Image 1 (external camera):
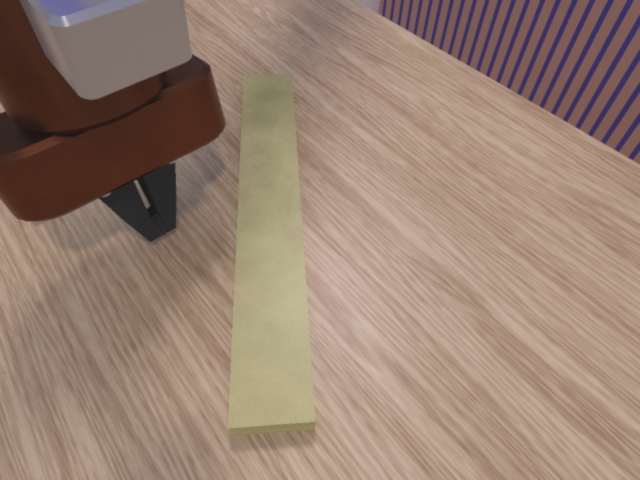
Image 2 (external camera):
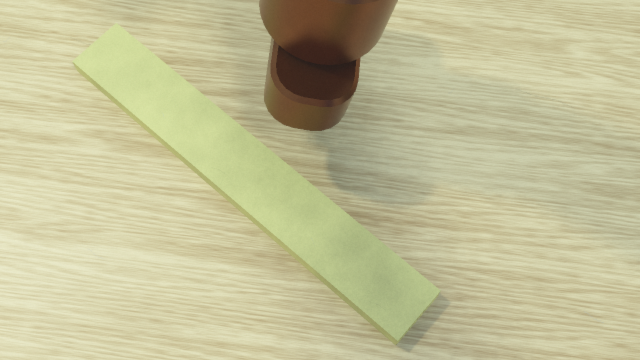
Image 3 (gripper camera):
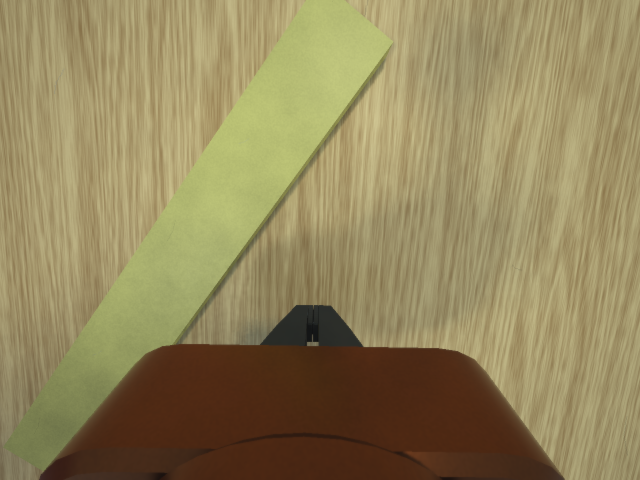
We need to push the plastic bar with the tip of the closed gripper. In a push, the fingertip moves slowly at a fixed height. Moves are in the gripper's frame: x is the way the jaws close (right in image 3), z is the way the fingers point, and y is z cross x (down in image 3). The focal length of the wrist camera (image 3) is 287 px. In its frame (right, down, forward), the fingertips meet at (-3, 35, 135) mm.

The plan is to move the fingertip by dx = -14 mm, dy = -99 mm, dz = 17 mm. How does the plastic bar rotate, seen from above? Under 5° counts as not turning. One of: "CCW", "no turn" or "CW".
CCW
